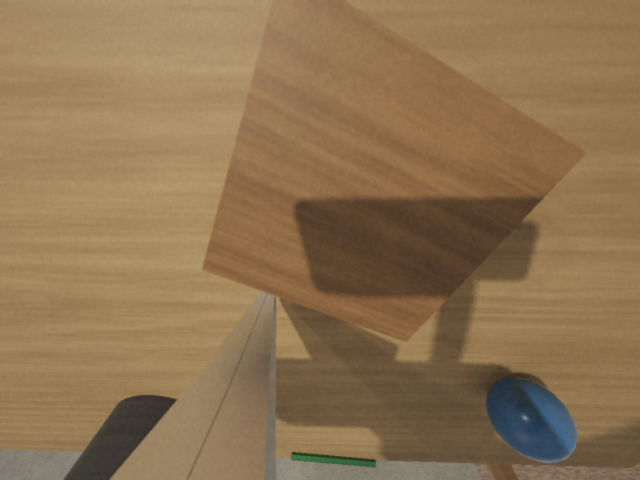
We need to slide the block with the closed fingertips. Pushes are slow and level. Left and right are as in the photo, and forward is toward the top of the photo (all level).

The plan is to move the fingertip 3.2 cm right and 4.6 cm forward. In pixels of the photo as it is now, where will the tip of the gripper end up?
(349, 193)

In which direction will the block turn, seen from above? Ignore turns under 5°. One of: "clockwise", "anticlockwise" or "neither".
neither

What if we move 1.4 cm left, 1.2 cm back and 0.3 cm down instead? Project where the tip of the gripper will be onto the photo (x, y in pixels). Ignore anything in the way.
(244, 309)

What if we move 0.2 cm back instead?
(271, 298)
